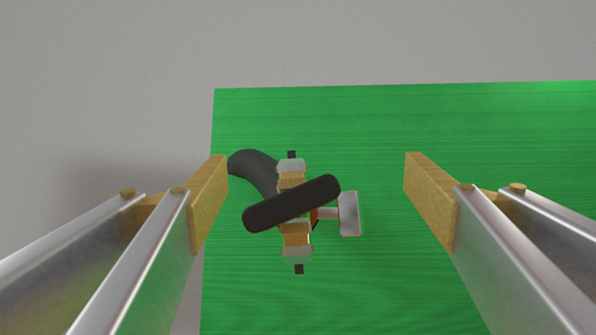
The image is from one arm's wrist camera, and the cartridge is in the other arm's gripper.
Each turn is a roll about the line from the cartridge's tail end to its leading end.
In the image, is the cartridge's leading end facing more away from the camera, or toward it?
toward
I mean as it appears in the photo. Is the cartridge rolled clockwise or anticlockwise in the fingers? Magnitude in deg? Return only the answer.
19.4° anticlockwise
